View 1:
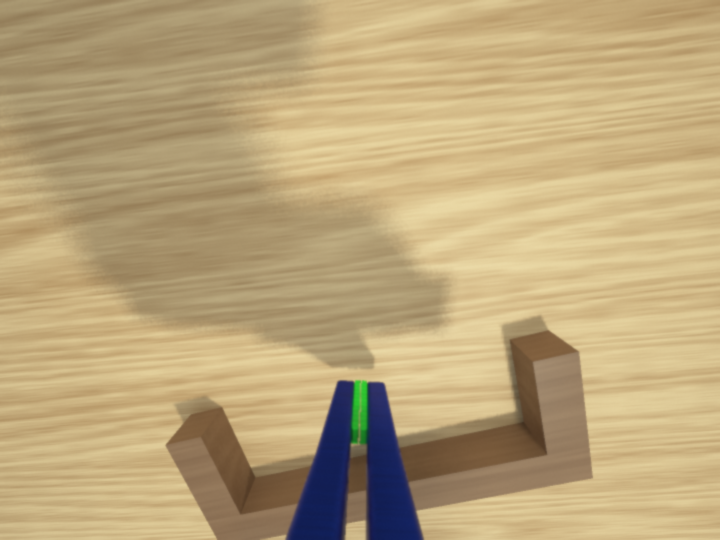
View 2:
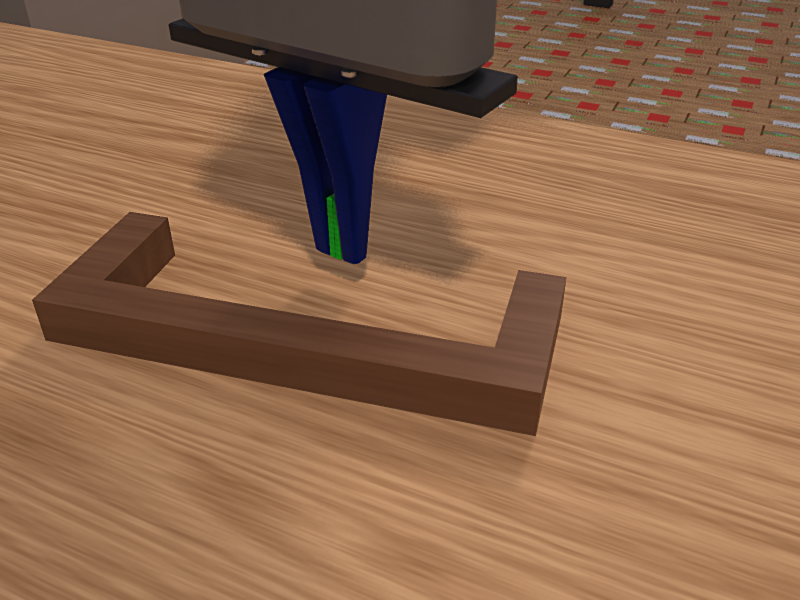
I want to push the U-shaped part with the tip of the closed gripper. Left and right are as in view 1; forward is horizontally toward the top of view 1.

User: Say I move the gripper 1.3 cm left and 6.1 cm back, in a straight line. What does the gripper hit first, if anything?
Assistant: The U-shaped part

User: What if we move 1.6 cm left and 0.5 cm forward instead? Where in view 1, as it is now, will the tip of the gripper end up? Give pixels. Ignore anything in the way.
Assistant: [321, 374]

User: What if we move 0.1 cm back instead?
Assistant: [360, 389]
